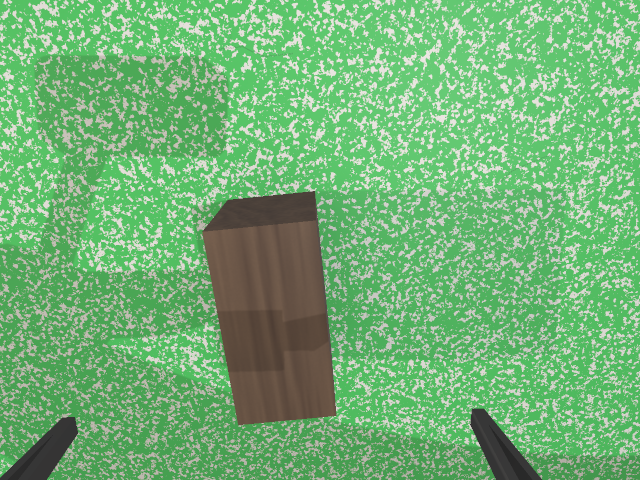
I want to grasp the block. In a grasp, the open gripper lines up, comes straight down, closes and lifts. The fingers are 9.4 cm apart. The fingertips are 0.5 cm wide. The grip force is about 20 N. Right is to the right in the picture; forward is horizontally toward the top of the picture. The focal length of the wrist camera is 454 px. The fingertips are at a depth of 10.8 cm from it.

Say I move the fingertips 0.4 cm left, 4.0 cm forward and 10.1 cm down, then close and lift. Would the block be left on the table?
Yes.

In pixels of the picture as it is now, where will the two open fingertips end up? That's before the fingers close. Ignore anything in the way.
[170, 181] and [392, 178]
